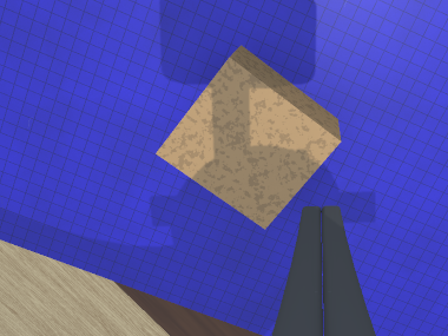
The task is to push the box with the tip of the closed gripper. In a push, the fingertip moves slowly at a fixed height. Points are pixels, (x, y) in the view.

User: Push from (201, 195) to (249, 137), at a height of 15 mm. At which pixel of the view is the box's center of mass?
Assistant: (252, 135)

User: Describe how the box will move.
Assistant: It slides along with almost no turn.
